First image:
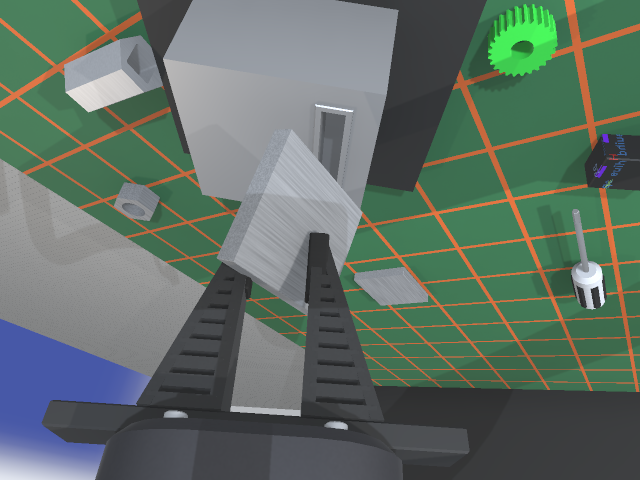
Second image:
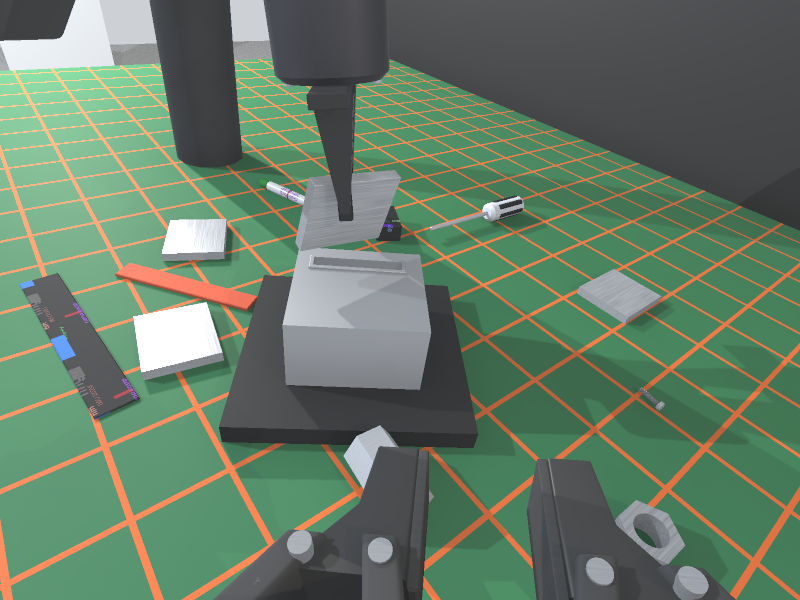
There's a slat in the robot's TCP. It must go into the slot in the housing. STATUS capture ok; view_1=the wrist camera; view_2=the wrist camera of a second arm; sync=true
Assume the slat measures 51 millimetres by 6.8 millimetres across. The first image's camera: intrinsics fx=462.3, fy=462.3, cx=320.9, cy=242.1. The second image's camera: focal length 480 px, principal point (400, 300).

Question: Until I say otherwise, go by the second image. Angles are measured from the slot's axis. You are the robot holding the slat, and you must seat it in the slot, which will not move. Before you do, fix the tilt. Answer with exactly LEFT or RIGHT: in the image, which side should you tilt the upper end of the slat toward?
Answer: LEFT
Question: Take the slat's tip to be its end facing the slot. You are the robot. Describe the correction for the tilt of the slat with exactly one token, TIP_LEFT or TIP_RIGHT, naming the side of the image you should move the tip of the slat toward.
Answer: TIP_RIGHT
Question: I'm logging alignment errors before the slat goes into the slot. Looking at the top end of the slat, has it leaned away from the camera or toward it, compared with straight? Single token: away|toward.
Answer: toward
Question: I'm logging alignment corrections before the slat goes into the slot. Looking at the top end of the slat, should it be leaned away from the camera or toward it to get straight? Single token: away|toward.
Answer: away
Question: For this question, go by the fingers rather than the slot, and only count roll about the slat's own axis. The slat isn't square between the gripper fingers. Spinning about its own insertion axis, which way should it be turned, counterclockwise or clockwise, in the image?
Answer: clockwise
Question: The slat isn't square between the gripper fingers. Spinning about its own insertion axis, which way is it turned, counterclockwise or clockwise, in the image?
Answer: counterclockwise
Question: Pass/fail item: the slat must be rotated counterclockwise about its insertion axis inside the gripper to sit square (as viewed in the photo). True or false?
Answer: False
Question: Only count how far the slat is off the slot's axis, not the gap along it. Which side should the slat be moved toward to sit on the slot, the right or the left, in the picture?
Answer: right
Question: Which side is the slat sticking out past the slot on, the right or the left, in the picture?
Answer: left
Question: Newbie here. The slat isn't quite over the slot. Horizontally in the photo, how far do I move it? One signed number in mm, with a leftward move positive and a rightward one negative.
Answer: -12.1 mm
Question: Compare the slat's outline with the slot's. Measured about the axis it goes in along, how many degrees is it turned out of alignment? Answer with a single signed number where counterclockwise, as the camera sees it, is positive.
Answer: +31 degrees
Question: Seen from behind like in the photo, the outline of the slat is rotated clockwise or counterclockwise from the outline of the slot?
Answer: counterclockwise
